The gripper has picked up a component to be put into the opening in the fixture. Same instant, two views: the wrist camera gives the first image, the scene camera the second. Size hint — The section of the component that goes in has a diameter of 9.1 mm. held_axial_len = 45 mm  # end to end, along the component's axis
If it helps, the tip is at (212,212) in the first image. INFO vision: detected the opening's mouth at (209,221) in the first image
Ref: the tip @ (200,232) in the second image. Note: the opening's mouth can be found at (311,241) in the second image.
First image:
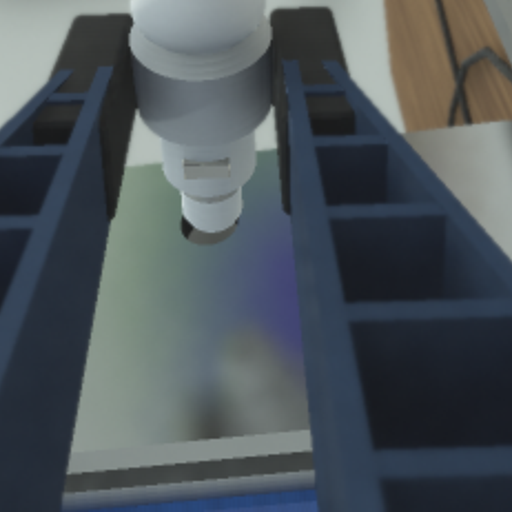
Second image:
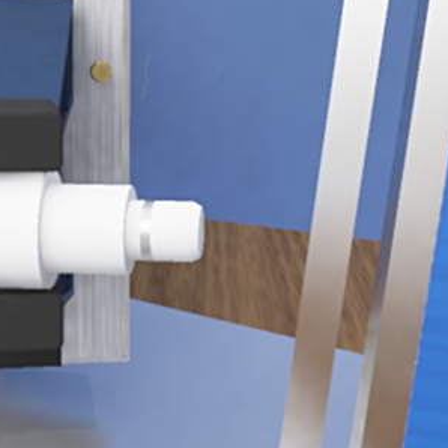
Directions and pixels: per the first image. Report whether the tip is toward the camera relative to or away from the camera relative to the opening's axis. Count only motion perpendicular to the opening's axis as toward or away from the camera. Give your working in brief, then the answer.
The first image: tip at (212,212), opening at (209,221)
The second image: tip at (200,232), opening at (311,241)
Let g be the gap along the axis, d the offset away from the first image's camera, and s the offset to the right in the first image
s ≈ 0.9 mm
In the first image it looks 1.2 mm out along the axis: 0.67 g + 0.74 d = 1.2
In the second image it looks 17.1 mm out along the axis: 1.0 g + 0.02 d = 17.1
Solving: g = 17.4 mm, d = -14.1 mm
=> toward
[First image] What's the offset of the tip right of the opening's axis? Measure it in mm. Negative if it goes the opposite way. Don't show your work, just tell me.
0.9
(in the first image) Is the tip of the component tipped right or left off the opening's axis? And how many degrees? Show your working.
Tip at (212,212)
30 mm back along its center line: (202,60)
If it were straight, that would be at (175,63)
The difference has a component of 26.8 px right
At about 7.43 px/mm, that's 26.8 / 7.43 = 3.6 mm
Its back end leans asin(3.6 / 30) = 7° that way, so its tip points left
=> left, 7°
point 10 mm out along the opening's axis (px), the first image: (199,182)
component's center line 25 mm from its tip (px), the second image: (39,227)
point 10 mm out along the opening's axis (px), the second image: (243,231)
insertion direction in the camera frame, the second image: [0.99, 0.15, -0.03]
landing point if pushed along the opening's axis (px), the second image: (312,249)
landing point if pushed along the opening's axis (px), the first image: (230,283)
